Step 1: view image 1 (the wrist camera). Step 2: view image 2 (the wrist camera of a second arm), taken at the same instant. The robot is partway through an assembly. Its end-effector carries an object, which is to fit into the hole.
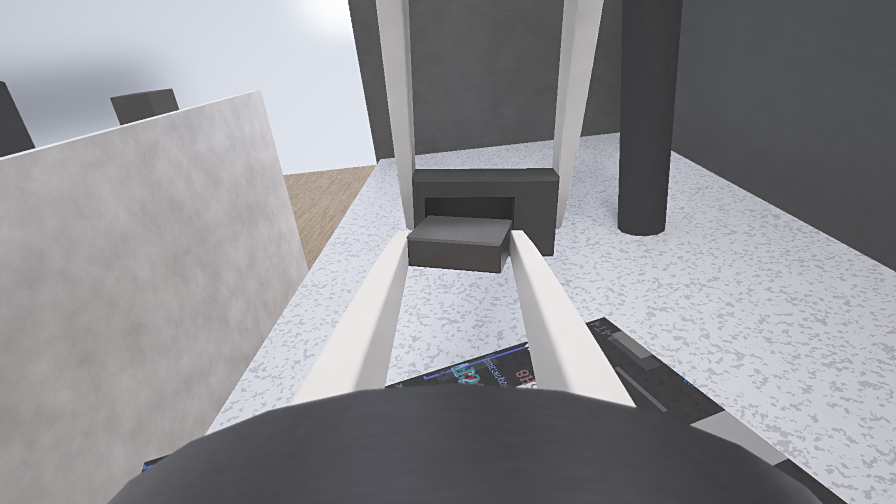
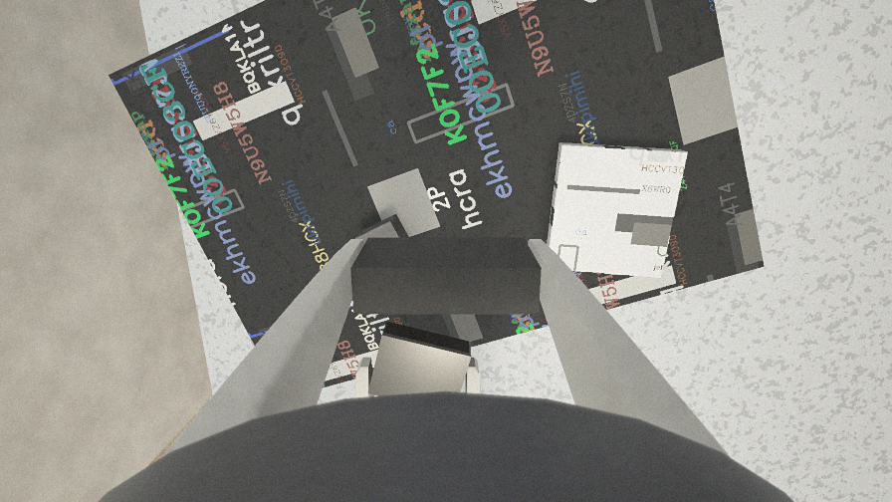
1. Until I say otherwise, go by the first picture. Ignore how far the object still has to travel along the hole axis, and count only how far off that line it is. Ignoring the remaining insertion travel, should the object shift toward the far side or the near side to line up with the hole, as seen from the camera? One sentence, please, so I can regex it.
It should shift toward the near side.

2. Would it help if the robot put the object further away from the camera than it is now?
No

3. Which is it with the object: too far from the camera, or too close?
Too far from the camera, 1.0 mm.

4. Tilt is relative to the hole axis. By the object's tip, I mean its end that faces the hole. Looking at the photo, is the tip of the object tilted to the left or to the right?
To the right.
